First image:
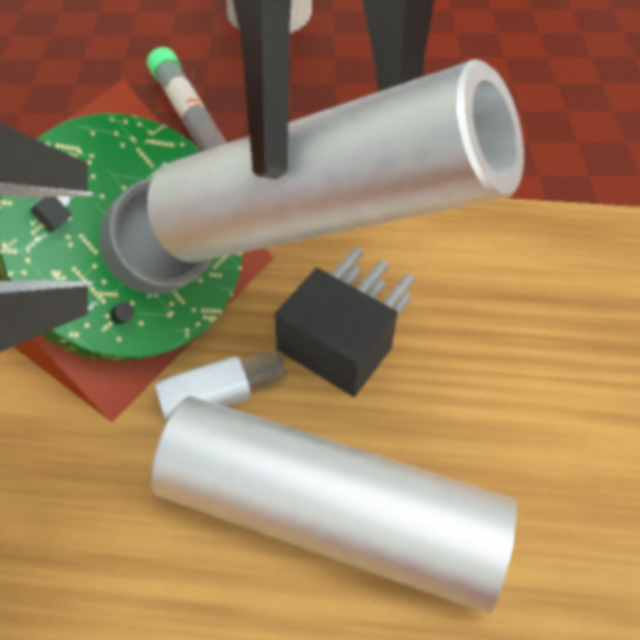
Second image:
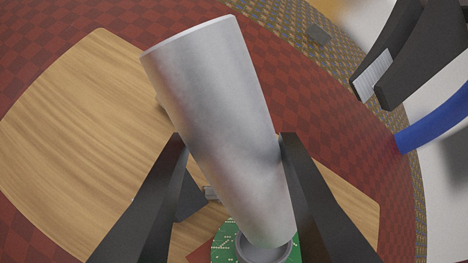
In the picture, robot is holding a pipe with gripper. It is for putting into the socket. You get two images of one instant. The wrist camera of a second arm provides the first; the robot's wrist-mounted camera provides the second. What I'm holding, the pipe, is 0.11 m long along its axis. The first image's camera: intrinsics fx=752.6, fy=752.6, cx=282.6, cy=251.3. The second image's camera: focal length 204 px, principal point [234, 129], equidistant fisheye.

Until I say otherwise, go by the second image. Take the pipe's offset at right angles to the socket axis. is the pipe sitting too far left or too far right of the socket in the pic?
too far right
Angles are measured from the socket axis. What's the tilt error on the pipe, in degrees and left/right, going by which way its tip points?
20° right
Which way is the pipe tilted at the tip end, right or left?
Right
